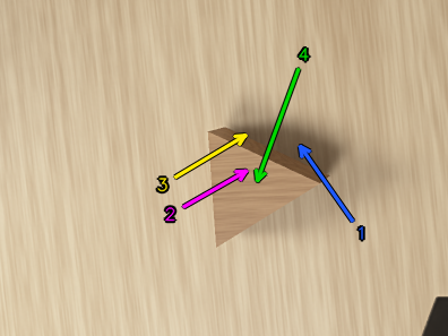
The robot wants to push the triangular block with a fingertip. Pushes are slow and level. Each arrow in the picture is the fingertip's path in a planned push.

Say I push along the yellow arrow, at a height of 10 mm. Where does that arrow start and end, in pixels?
From (175, 176) to (245, 135)

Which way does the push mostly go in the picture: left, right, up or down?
right

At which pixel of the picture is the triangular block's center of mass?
(255, 183)

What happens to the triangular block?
It slides, and turns clockwise by about 40° (seen from above).
